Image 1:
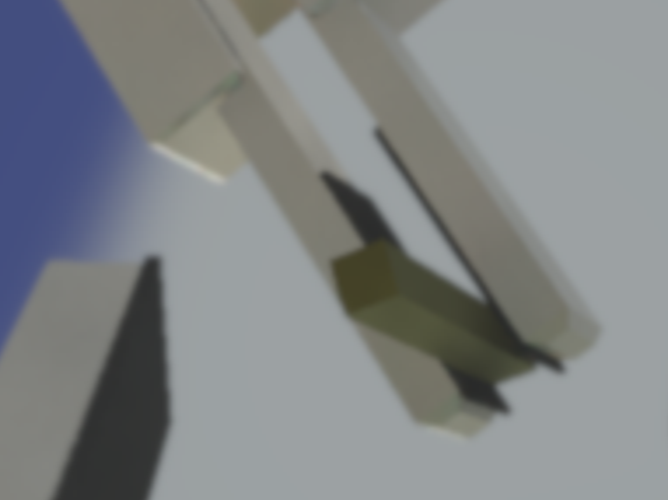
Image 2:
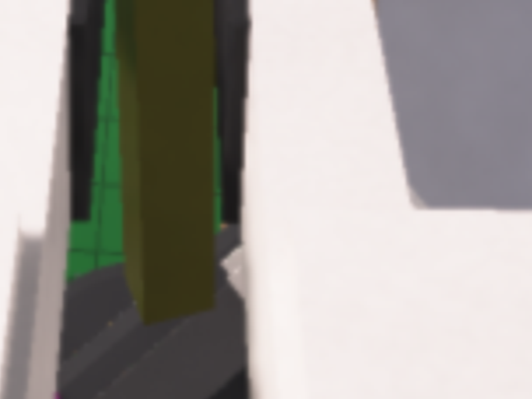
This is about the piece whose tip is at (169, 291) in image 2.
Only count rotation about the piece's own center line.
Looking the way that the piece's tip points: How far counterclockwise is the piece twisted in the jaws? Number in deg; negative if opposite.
17

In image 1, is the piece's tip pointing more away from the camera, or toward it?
toward

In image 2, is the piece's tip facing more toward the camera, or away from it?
away

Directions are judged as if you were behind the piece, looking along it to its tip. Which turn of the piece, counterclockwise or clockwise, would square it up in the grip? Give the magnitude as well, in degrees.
17° clockwise
